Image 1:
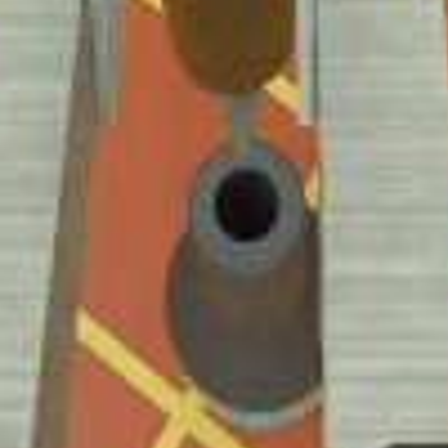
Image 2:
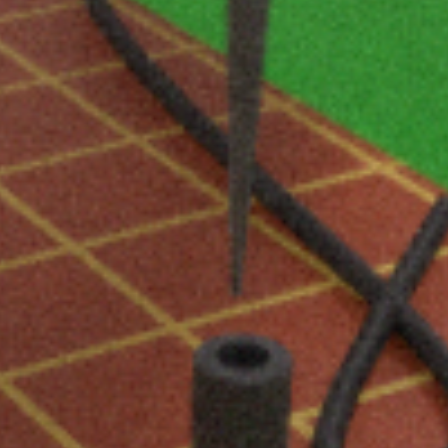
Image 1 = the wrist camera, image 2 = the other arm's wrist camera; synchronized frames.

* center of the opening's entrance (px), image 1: (246, 204)
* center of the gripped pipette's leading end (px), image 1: (246, 155)
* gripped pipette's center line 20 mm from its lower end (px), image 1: (240, 103)
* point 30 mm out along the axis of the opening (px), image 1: (237, 133)
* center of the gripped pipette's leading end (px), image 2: (235, 294)
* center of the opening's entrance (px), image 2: (242, 355)
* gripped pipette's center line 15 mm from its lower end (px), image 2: (241, 159)
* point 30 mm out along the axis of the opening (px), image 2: (254, 87)
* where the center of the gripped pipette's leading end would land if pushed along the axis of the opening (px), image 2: (232, 365)
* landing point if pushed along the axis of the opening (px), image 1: (248, 173)
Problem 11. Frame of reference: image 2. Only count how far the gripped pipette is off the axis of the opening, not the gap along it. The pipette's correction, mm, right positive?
1.0 mm
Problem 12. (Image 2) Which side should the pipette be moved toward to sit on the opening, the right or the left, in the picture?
right
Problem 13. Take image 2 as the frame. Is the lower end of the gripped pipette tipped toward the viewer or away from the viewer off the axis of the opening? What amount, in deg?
0°
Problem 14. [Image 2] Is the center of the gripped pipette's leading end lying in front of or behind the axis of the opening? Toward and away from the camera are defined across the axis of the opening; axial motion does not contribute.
in front
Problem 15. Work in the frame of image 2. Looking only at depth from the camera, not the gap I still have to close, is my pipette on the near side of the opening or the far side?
It's on the near side.
